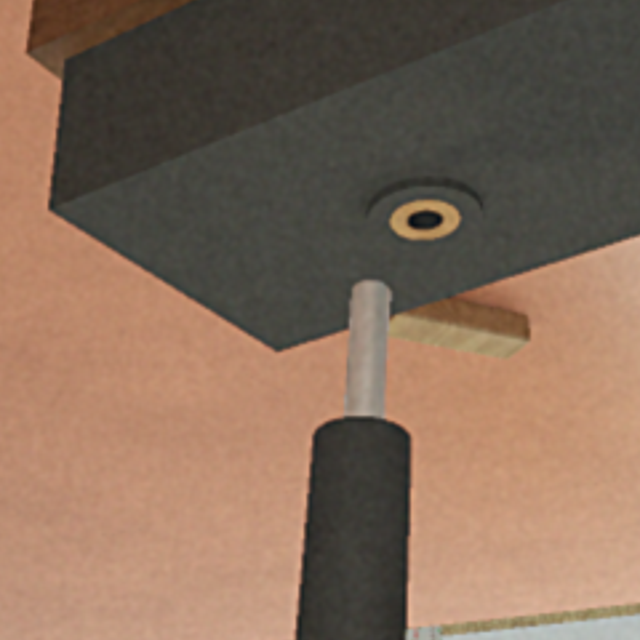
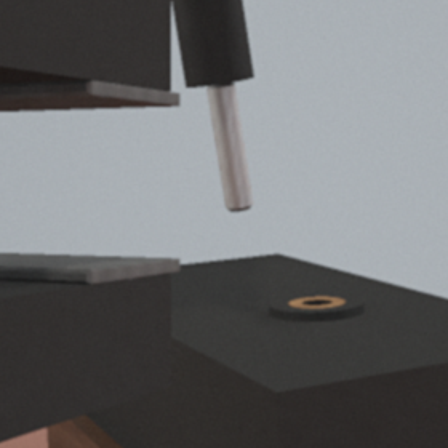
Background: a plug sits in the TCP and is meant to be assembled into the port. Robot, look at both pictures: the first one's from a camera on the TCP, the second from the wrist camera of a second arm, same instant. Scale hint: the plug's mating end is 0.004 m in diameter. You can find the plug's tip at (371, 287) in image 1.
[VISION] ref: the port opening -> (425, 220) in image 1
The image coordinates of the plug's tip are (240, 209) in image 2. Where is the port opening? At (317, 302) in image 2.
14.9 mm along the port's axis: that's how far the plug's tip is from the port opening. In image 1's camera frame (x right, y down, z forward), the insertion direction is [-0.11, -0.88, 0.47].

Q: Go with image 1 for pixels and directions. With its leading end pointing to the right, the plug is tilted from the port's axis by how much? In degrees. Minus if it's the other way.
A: 5
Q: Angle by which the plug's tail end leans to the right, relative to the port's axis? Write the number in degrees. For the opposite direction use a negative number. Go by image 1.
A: -5
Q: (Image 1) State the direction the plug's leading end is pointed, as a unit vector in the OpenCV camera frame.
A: [-0.02, -0.83, 0.56]
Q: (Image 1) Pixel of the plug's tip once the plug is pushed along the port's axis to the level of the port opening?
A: (364, 172)
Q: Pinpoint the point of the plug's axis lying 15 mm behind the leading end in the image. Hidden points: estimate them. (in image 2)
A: (223, 103)
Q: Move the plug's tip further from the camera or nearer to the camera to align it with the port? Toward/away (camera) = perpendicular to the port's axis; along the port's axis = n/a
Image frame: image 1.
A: further
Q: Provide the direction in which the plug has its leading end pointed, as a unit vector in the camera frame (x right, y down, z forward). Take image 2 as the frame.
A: [0.14, 0.98, 0.17]
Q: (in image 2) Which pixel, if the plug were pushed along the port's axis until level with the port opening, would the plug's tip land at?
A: (244, 314)
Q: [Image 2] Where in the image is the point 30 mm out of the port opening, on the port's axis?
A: (309, 98)
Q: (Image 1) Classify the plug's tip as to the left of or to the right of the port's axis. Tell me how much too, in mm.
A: 7 mm left
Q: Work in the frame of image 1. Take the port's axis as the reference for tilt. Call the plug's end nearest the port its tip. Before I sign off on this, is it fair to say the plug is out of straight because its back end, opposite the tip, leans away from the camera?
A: No
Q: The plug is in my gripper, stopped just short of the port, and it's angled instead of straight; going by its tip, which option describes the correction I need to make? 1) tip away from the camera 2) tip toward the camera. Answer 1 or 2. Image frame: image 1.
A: 2
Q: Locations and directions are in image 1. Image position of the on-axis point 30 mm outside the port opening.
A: (445, 453)
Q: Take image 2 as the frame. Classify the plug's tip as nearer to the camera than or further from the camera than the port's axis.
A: nearer
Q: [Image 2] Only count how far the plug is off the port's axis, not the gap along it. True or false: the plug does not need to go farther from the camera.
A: False
